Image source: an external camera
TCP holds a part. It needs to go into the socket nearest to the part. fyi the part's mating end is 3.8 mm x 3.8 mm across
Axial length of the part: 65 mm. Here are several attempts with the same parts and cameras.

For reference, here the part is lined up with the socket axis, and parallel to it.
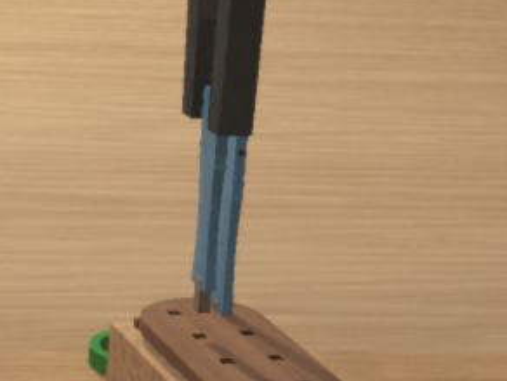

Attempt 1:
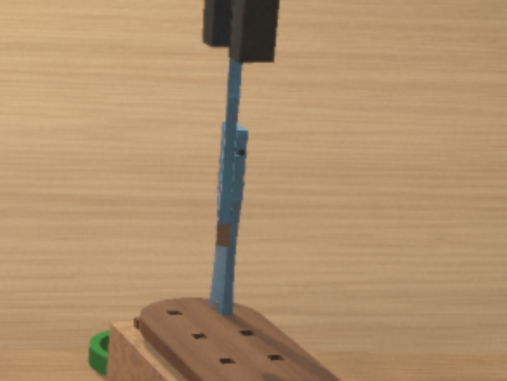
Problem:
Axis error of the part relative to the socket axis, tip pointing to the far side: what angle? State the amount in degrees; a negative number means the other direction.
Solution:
0
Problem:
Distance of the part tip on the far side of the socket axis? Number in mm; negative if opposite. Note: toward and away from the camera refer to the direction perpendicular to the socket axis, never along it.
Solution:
-1
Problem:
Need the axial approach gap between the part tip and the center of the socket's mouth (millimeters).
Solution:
29
